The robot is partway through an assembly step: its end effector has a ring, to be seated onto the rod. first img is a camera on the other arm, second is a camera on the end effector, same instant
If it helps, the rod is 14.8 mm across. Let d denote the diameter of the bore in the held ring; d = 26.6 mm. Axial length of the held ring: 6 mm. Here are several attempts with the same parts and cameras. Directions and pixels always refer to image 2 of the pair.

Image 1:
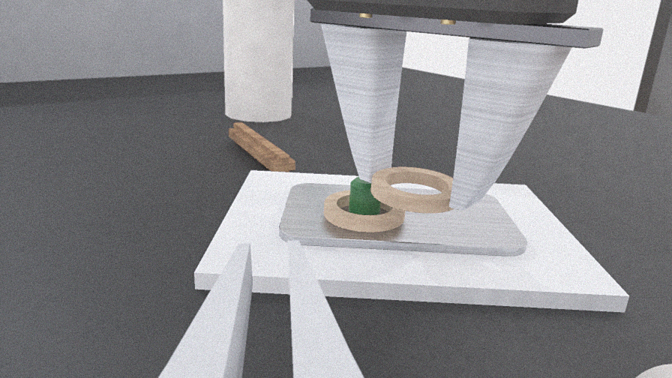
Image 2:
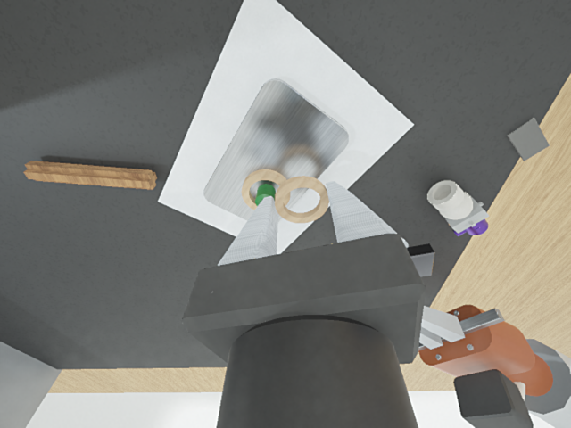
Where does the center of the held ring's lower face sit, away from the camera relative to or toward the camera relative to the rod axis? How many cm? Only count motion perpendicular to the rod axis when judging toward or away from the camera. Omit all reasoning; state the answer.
Toward, 0.70 cm
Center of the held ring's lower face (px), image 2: [301, 198]
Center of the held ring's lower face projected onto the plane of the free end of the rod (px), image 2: [301, 197]
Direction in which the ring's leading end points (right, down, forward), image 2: [-0.02, -0.64, 0.77]
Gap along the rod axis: 0.09 cm

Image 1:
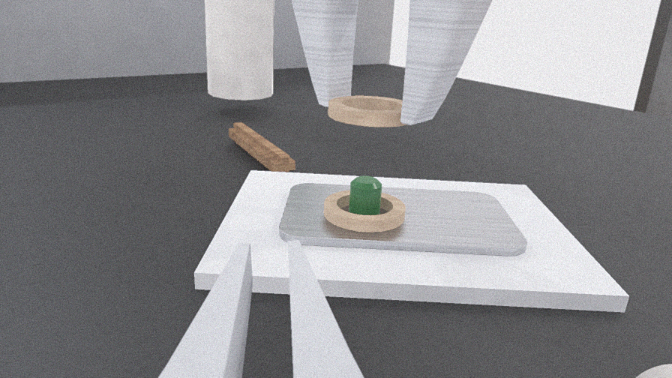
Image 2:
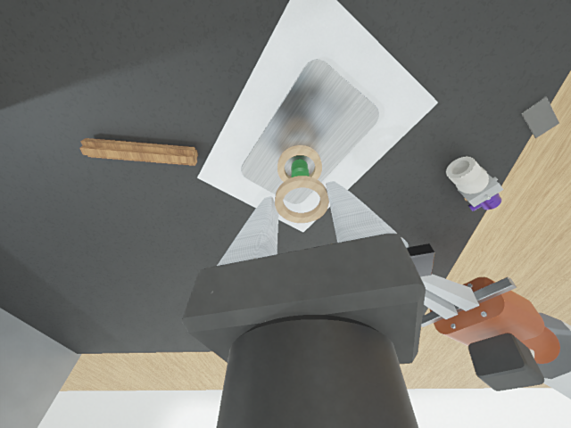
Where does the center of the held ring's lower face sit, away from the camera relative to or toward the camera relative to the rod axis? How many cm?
0.00 cm
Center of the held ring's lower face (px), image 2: [301, 198]
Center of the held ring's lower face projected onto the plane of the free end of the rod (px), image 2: [300, 176]
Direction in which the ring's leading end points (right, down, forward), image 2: [0.01, -0.65, 0.76]
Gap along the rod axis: 2.95 cm

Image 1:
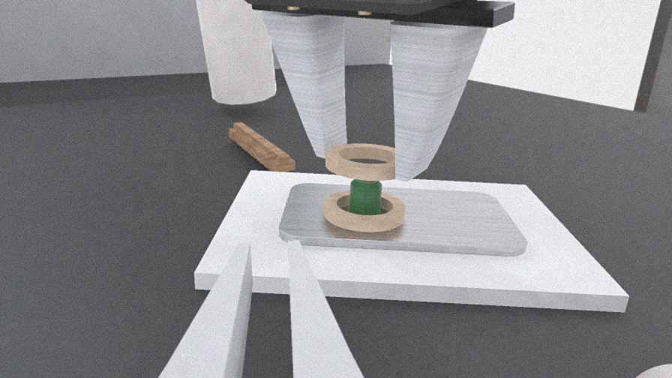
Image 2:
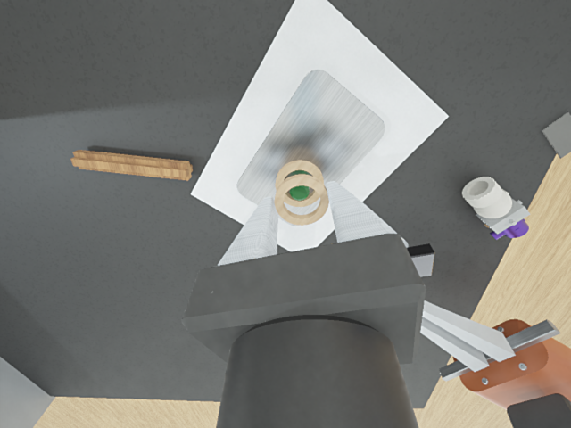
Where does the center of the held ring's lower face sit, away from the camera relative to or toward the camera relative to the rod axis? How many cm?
Away, 0.14 cm
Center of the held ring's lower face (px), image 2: [301, 199]
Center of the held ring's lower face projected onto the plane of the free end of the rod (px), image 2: [301, 194]
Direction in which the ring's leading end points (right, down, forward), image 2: [0.06, -0.52, 0.85]
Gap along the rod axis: 0.68 cm

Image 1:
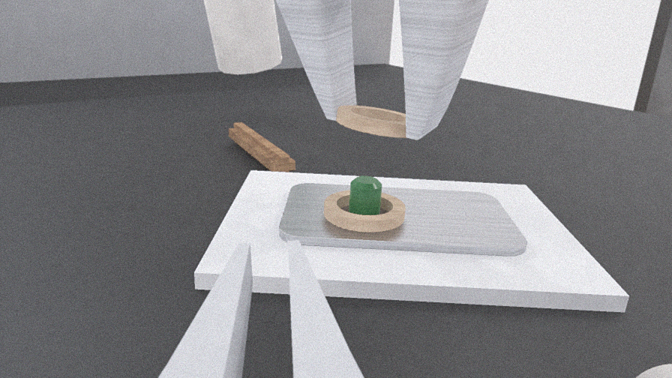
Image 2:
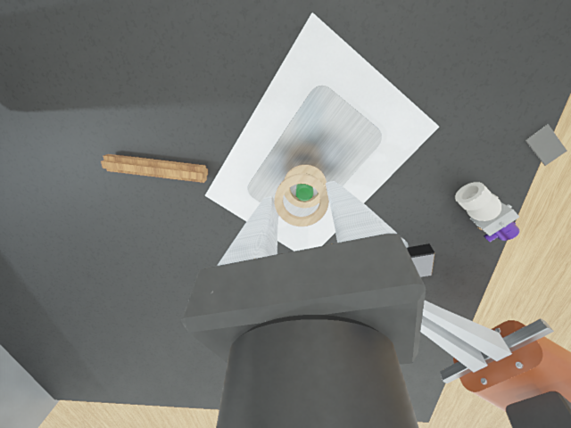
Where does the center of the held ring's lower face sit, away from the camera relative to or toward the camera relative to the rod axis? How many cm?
Toward, 0.58 cm
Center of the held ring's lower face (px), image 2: [301, 199]
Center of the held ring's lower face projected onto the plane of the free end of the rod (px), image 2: [302, 187]
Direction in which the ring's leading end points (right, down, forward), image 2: [0.05, -0.37, 0.93]
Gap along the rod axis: 2.39 cm

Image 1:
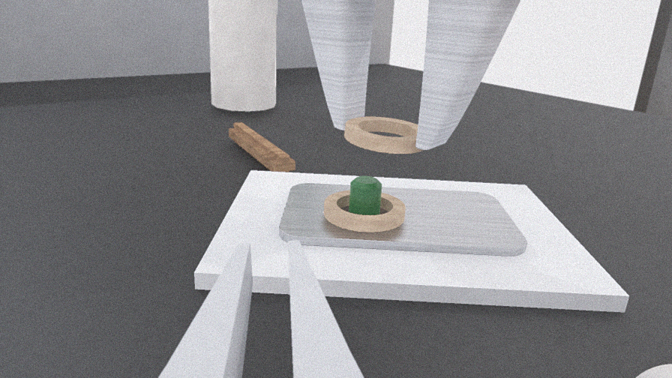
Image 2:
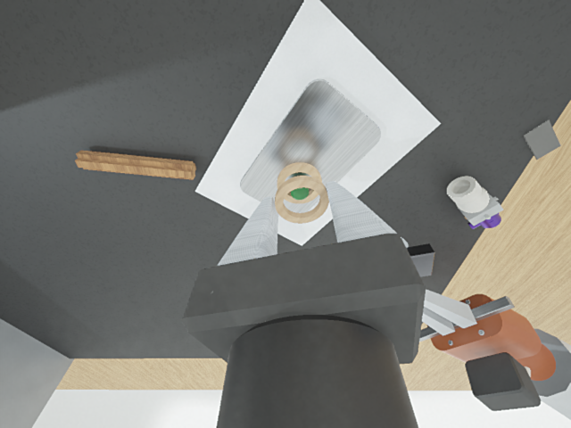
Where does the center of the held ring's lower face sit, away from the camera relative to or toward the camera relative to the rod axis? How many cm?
Toward, 0.92 cm
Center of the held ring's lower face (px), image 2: [301, 198]
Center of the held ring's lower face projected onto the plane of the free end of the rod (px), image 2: [300, 184]
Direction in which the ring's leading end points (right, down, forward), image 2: [-0.04, -0.63, 0.77]
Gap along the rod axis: 1.78 cm

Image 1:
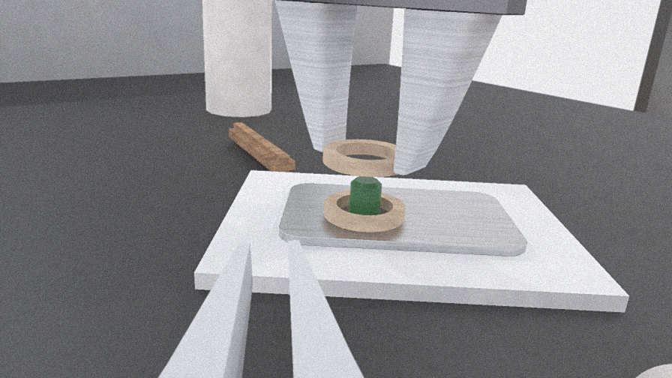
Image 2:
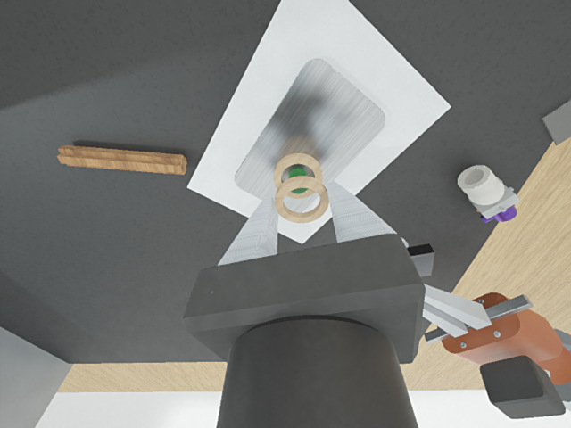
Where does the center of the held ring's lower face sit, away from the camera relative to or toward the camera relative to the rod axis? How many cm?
Away, 0.32 cm
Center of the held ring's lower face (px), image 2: [301, 198]
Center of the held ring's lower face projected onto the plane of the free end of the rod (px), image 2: [301, 191]
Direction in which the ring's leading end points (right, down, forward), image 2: [0.01, -0.65, 0.76]
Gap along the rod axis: 0.91 cm
